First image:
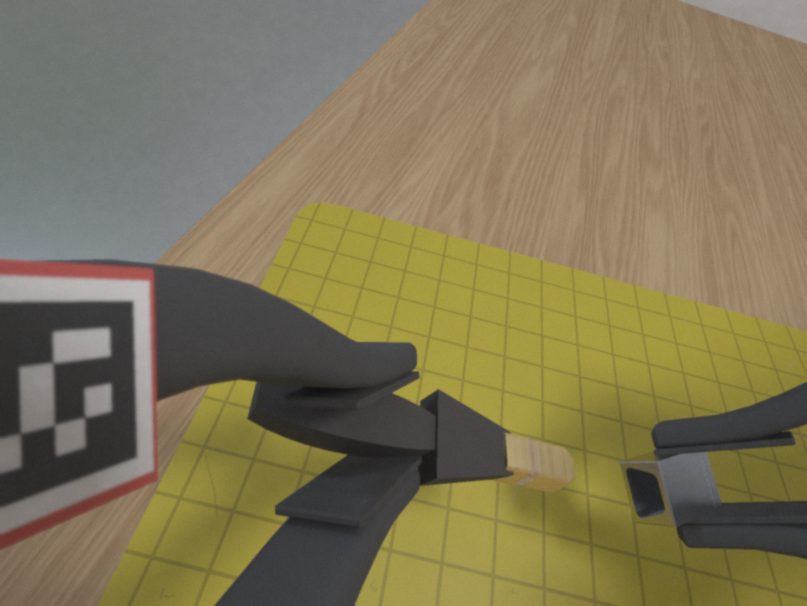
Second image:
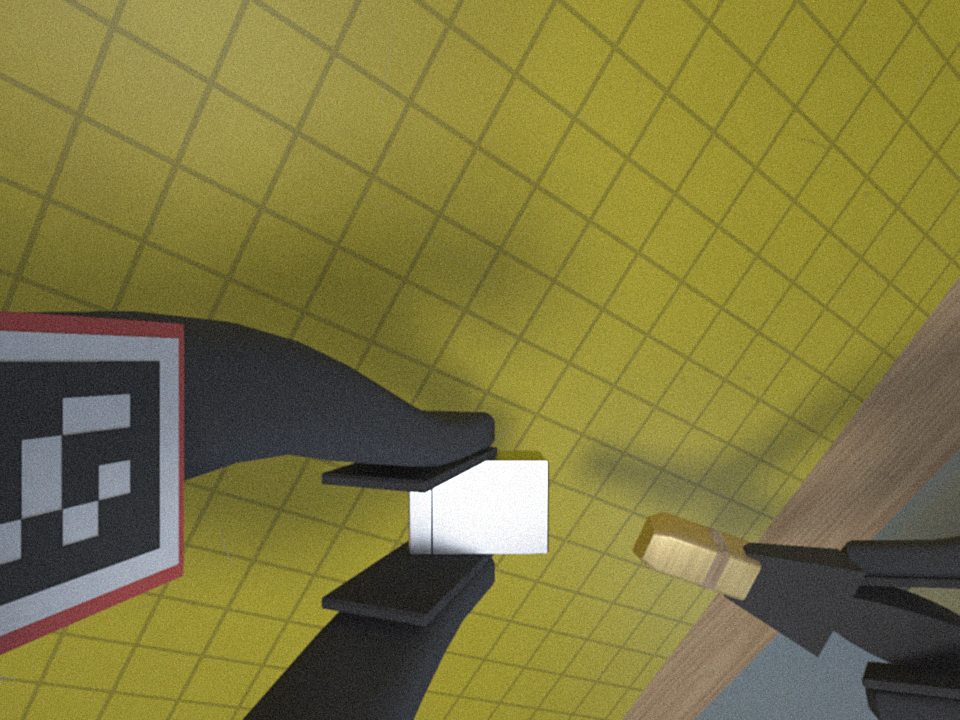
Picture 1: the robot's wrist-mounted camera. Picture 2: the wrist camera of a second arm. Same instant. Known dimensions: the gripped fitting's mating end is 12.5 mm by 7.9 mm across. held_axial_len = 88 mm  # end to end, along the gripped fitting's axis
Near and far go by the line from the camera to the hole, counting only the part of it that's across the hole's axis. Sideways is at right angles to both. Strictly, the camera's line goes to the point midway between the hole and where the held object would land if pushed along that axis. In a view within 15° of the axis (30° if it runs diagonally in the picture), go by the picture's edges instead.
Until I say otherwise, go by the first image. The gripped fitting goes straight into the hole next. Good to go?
Not yet. Tilt the gripped fitting's back end 20° down in the image, pivoting on its tip. Twist it 12° clockwise, as seen from its back end. Move the gripped fitting 12.0 mm down in the image and 4.1 mm toward the camera. Then slide it straight in.
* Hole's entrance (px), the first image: (645, 492)
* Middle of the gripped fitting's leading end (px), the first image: (566, 469)
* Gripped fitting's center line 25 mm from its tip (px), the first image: (494, 452)
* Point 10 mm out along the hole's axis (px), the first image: (625, 500)
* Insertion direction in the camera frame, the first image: [0.84, 0.00, 0.54]
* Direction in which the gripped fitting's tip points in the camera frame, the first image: [0.88, 0.30, 0.36]
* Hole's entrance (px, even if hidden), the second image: (544, 498)
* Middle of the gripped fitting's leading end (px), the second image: (644, 539)
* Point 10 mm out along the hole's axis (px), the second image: (593, 498)
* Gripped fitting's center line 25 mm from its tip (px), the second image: (747, 574)
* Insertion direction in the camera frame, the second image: [-1.00, 0.00, -0.02]
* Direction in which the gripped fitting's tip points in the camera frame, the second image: [-0.94, -0.34, -0.10]
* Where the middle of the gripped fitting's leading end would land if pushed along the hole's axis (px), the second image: (539, 540)
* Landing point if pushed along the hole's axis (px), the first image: (614, 455)
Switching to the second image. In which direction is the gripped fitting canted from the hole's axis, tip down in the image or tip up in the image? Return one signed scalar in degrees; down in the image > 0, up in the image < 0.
-18
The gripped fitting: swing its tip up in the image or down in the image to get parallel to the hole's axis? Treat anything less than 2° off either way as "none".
Down
